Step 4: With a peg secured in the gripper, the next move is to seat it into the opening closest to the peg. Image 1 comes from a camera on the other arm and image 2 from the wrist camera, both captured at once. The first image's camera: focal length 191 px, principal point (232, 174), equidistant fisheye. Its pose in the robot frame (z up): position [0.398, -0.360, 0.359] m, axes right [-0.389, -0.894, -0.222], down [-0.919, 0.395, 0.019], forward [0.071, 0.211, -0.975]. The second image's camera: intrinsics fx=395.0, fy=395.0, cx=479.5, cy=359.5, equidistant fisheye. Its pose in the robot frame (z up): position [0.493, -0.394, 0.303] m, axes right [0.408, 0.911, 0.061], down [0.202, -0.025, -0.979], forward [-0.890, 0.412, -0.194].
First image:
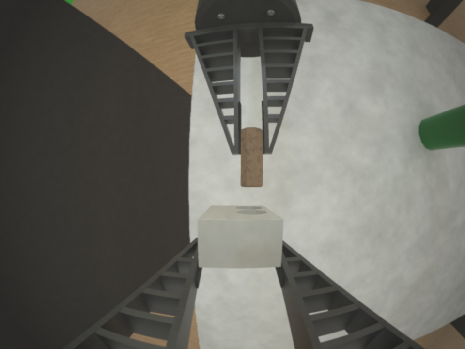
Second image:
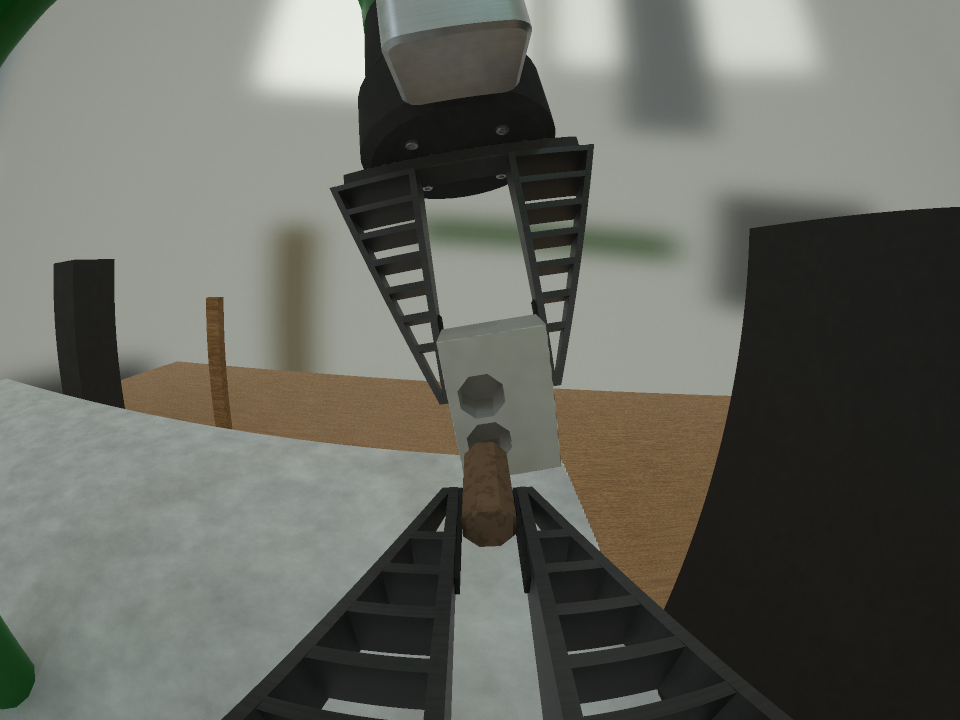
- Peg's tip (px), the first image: (251, 186)
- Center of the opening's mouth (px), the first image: (248, 208)
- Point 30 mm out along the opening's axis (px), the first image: (249, 156)
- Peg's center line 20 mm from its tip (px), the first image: (251, 152)
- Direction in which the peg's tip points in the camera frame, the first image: [-0.01, 1.00, -0.05]
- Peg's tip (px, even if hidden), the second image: (485, 459)
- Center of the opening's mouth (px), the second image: (489, 442)
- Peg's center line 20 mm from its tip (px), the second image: (487, 496)
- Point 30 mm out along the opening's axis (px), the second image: (493, 493)
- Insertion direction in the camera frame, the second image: [-0.01, -0.26, 0.96]
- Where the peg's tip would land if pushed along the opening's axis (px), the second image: (484, 441)
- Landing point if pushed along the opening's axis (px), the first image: (251, 208)

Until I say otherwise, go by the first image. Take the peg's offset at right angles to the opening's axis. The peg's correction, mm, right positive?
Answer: -1.7 mm

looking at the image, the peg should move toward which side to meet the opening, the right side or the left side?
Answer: the left side

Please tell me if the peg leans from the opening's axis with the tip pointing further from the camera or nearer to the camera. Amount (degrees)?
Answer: 0 degrees

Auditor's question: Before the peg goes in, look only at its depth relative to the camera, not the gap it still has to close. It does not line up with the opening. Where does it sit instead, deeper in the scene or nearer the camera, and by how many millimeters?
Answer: Nearer the camera, 0.8 mm

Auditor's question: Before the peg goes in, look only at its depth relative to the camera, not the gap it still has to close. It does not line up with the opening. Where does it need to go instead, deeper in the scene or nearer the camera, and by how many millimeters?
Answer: Deeper in the scene, 0.8 mm

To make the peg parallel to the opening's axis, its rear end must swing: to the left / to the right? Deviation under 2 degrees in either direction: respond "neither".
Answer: neither
